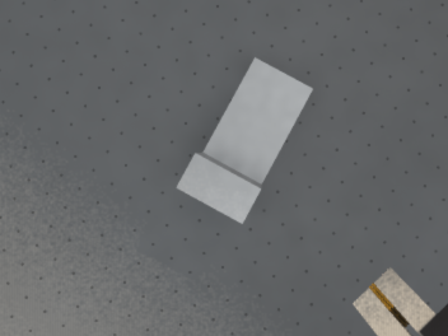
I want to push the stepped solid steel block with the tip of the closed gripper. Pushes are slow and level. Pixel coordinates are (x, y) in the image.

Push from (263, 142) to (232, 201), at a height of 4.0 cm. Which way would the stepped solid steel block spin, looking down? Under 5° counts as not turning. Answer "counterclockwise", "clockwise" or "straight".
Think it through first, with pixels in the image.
In the image, it goes mostly down.
The center of mass is at (237, 158).
The push's line passes right of the center of mass.
Pushing down, right of the center of mass, turns it clockwise.
Answer: clockwise
